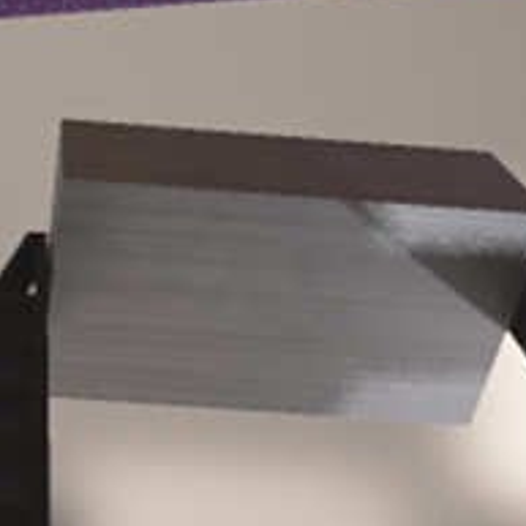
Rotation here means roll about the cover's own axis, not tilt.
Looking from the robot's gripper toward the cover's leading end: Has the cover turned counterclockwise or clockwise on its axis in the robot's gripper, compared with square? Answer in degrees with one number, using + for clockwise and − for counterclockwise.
5

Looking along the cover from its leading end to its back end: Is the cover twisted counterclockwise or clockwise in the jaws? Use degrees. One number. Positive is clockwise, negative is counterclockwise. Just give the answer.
-5
